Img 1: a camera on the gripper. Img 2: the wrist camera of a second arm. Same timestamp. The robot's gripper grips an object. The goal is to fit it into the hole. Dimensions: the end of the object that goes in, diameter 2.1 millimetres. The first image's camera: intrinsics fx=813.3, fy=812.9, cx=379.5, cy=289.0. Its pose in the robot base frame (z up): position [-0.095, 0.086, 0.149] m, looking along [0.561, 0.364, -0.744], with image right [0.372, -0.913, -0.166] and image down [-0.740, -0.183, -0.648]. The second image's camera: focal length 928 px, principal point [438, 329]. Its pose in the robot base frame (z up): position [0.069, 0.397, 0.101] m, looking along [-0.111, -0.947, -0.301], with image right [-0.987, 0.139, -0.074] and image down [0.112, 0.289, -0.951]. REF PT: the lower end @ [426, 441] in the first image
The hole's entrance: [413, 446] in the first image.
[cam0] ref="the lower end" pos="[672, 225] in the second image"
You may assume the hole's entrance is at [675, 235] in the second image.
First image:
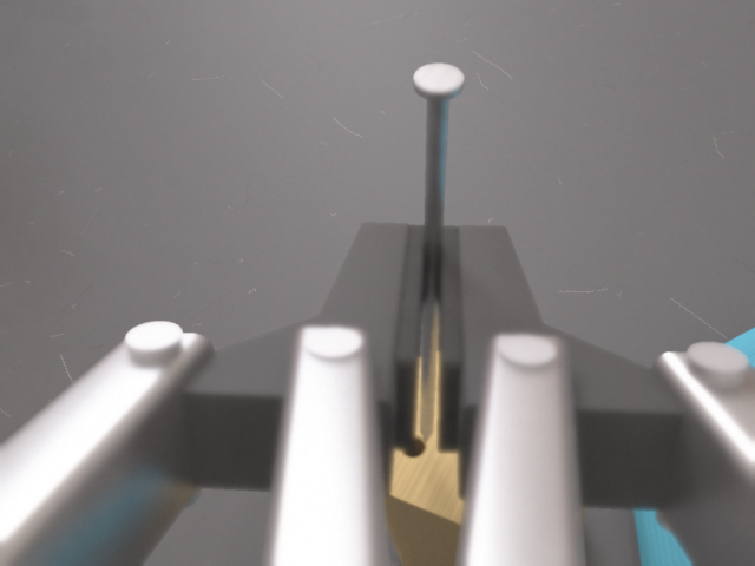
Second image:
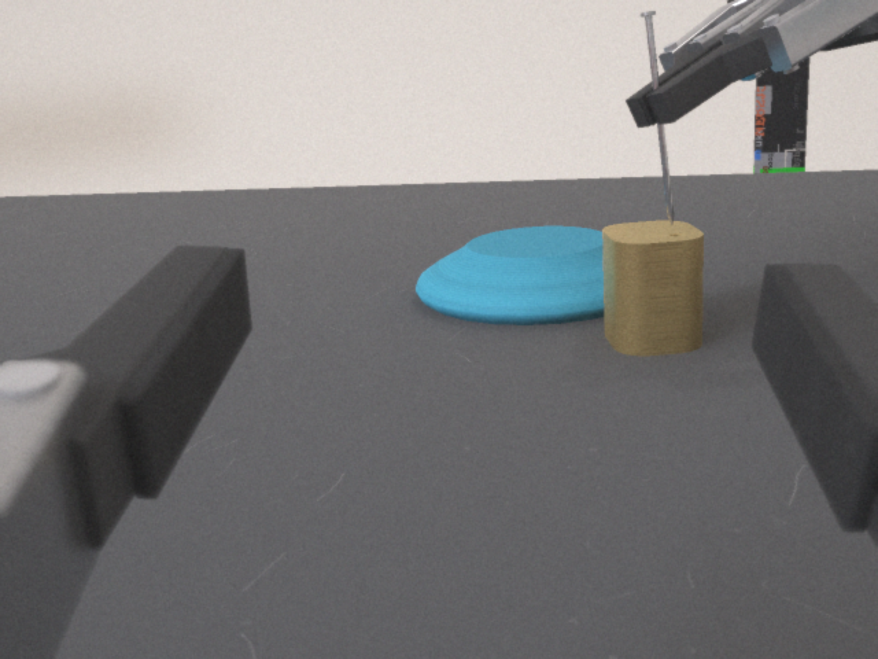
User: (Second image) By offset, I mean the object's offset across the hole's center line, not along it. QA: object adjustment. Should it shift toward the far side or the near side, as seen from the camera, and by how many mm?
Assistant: Near side, 2.2 mm
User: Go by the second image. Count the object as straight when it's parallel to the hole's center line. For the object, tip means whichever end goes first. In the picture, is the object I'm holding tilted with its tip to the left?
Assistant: No
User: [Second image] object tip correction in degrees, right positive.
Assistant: -6
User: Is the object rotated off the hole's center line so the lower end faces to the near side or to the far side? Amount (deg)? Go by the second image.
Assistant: 5° to the near side
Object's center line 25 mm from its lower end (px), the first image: [429, 340]
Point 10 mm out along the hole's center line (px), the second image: [675, 203]
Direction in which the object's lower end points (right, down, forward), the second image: [0.16, 0.97, 0.19]
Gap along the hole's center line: 2.5 mm
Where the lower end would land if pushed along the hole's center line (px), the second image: [672, 233]
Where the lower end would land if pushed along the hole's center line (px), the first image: [428, 449]
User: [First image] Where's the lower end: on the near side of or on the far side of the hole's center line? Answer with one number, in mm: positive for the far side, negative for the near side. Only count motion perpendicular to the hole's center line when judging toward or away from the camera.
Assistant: -1.1
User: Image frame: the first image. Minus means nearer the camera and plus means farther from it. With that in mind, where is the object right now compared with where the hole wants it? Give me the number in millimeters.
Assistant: -1.1 mm
